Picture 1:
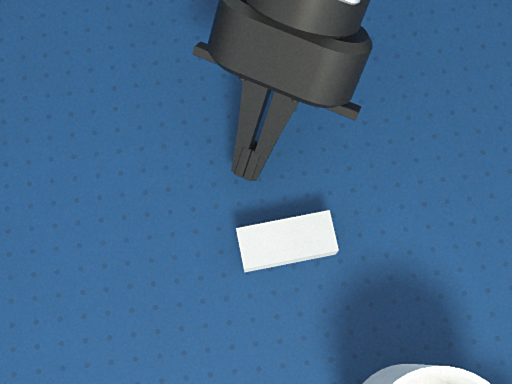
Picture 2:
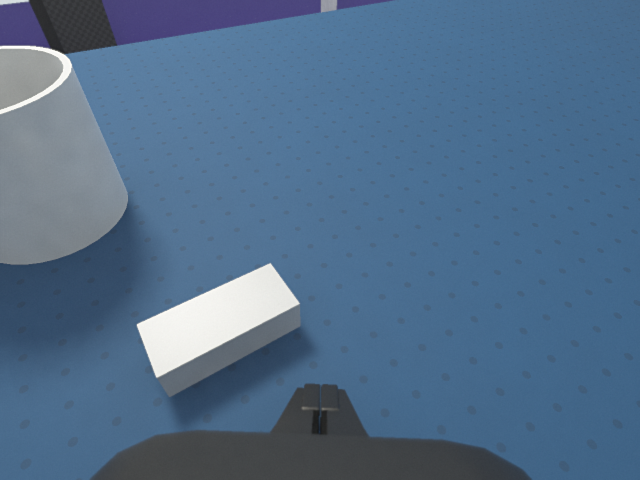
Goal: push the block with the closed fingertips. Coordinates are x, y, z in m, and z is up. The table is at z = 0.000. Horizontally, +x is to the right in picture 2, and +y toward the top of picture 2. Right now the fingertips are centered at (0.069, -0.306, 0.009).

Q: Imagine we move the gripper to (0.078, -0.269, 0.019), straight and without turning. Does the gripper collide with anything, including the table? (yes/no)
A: no
